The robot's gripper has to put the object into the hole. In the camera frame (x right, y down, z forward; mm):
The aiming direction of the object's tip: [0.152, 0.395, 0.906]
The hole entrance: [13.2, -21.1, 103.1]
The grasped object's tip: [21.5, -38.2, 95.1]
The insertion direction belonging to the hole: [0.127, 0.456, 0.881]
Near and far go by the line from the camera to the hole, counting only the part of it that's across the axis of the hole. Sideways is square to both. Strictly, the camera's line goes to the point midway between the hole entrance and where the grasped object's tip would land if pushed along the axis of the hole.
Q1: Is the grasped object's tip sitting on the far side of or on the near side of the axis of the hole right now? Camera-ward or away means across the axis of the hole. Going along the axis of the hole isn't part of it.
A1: Far side
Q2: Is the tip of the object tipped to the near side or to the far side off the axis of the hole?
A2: Far side
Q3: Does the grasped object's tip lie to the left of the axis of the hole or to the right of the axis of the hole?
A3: Right
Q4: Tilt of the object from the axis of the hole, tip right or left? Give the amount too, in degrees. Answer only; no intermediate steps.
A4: 1 deg right
